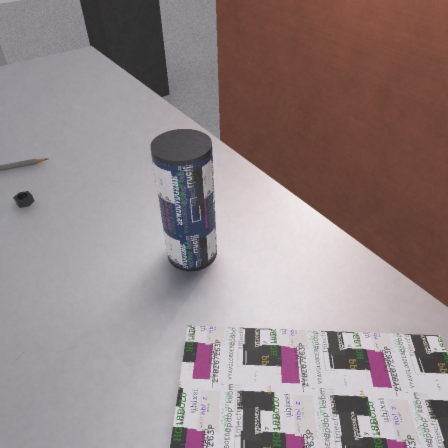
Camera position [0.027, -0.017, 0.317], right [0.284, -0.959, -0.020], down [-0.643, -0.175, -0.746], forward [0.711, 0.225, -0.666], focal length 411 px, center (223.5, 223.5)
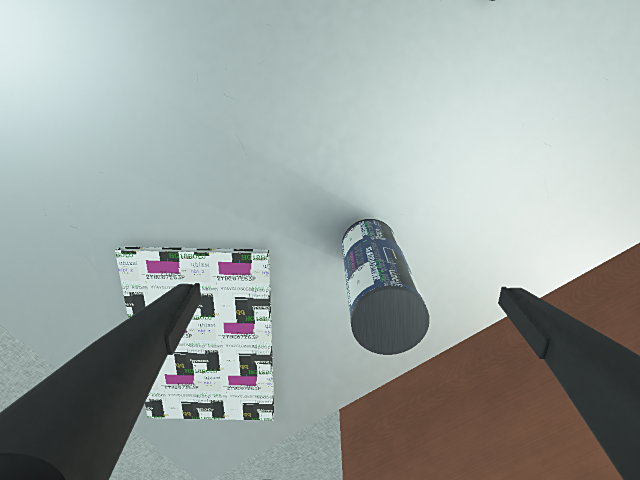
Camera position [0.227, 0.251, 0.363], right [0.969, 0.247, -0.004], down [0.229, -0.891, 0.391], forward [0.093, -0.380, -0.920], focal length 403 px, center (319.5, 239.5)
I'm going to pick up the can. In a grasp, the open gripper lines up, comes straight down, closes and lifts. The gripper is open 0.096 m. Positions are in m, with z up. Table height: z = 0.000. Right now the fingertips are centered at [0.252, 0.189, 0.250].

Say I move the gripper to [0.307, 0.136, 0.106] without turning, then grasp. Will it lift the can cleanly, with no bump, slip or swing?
No.
